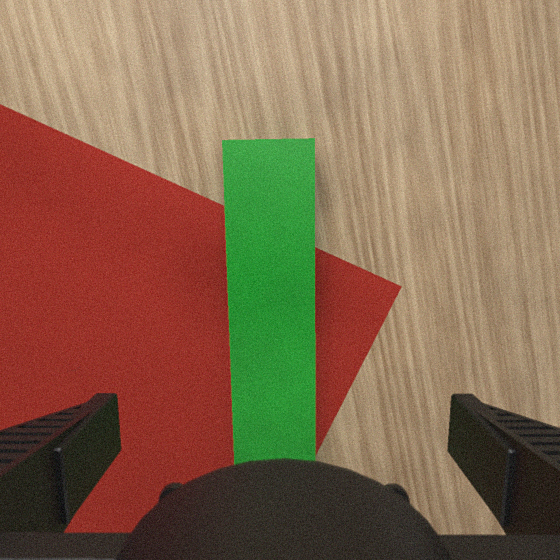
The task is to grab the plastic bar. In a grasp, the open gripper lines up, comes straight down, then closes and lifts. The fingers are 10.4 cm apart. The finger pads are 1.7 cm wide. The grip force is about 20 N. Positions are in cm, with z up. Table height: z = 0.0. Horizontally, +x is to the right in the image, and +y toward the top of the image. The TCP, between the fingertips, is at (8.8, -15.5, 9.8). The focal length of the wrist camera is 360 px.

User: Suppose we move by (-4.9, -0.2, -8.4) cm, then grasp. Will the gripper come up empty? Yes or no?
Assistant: Yes
